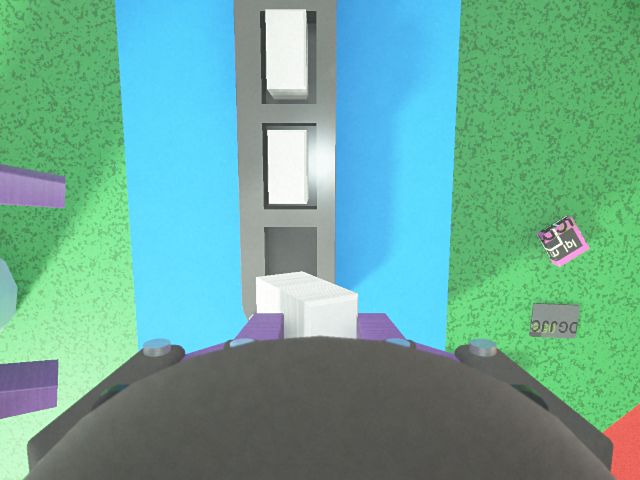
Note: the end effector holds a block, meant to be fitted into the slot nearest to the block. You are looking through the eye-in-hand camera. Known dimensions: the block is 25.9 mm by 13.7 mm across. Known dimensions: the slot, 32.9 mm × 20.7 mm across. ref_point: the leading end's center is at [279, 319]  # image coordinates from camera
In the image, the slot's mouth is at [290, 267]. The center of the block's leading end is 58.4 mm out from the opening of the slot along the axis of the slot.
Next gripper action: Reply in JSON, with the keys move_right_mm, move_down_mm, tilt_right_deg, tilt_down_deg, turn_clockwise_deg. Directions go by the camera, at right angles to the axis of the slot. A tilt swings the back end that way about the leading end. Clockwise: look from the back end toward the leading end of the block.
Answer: {"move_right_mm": -0.4, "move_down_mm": -1.4, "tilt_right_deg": -29, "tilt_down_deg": 1, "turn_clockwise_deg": 0}
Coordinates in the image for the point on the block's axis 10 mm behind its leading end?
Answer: [295, 329]
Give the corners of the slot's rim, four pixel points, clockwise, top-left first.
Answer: [264, 227], [316, 227], [316, 307], [265, 307]
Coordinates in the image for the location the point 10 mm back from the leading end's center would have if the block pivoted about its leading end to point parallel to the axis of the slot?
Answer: [275, 332]
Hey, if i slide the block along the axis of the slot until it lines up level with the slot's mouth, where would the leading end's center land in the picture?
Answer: [291, 271]
